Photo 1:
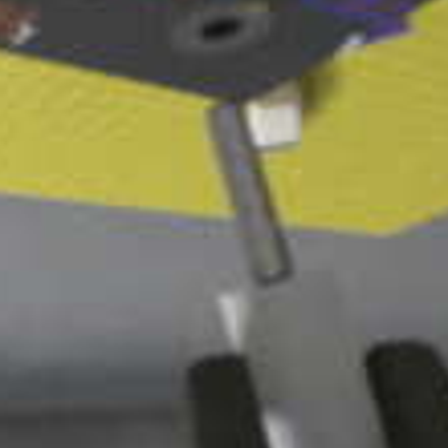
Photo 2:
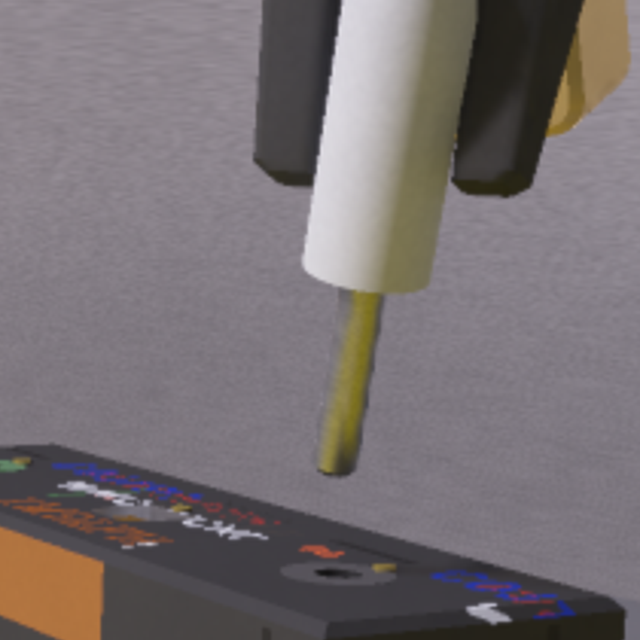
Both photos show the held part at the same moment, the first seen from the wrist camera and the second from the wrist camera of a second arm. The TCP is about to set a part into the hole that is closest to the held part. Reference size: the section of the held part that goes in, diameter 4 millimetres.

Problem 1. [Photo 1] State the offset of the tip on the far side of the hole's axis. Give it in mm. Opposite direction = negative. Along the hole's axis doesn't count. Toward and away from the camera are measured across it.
-1
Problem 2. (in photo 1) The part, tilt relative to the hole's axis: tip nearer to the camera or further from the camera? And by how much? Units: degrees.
13 degrees nearer
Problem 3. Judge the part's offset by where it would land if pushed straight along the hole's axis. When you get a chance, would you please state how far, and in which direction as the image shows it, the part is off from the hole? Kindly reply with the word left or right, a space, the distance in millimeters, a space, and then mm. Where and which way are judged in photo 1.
left 1 mm
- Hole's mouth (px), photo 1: (220, 28)
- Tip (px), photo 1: (222, 104)
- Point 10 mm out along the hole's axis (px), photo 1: (235, 119)
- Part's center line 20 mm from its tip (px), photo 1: (281, 302)
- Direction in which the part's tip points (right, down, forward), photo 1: [-0.26, -0.96, 0.09]
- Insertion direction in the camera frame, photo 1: [-0.07, -0.96, 0.28]
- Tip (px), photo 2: (333, 471)
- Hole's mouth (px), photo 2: (338, 574)
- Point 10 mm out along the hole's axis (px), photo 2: (344, 458)
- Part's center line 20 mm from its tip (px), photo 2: (370, 248)
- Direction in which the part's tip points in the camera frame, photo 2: [-0.12, 0.91, 0.39]
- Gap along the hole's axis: 9 mm
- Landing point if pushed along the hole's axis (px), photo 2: (328, 570)
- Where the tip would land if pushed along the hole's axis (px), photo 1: (209, 25)
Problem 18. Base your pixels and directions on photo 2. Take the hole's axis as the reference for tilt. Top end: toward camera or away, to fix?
away
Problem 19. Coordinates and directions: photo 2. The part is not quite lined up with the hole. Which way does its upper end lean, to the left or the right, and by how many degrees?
To the right, 6°
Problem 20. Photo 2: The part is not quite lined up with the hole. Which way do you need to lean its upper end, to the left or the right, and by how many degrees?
To the left, 6°
